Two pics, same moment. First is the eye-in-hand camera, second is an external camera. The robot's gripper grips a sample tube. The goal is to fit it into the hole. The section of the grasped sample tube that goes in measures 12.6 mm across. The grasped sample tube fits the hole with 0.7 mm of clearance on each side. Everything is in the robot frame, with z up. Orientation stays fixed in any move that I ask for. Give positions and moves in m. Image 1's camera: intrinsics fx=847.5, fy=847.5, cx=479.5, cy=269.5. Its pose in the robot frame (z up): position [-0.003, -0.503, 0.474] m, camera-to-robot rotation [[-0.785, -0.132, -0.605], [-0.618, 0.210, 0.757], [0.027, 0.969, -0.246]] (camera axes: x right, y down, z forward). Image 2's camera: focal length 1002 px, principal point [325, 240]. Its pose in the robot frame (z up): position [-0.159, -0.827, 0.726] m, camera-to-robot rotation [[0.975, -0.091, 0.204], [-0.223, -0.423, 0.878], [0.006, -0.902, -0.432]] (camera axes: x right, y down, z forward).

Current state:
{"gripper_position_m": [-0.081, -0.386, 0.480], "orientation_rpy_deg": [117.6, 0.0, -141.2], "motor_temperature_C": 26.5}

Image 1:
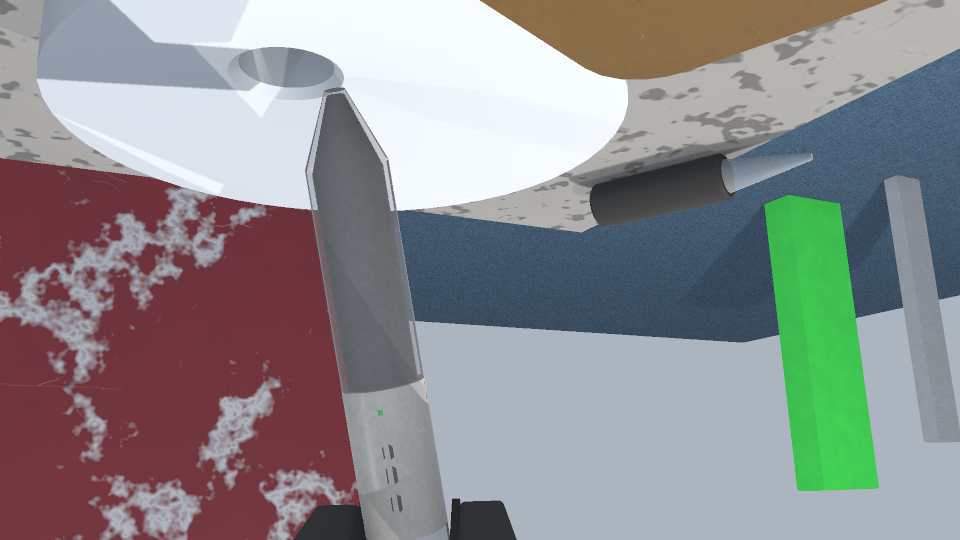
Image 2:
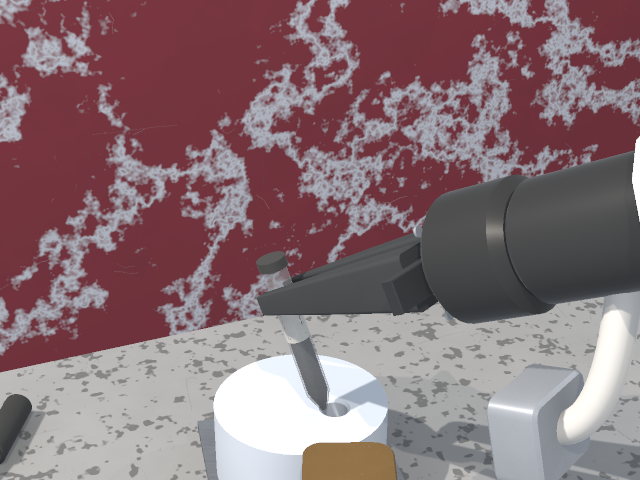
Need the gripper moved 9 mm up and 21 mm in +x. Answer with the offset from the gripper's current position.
[0.021, 0.000, 0.009]
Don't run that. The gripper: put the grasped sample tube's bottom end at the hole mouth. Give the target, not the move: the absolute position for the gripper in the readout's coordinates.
[-0.075, -0.383, 0.478]
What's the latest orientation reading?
[117.6, 0.0, -141.2]
